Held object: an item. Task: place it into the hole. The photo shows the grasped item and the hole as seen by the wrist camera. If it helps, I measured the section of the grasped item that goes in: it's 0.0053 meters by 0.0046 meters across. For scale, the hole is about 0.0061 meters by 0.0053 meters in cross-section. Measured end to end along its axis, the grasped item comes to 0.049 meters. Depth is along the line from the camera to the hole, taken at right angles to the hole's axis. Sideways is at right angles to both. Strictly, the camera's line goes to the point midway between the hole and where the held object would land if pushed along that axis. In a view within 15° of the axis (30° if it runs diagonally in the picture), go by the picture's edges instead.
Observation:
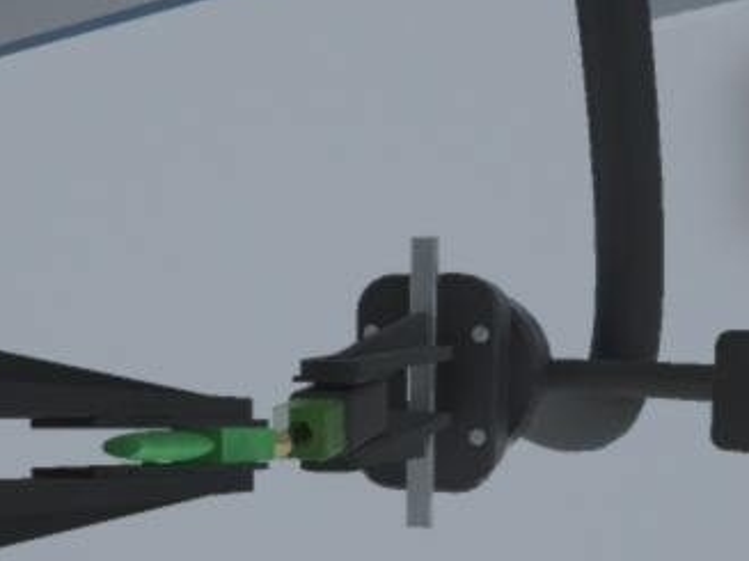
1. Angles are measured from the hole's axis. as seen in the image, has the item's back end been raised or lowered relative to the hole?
it's been raised.
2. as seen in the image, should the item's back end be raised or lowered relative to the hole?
it should be lowered.
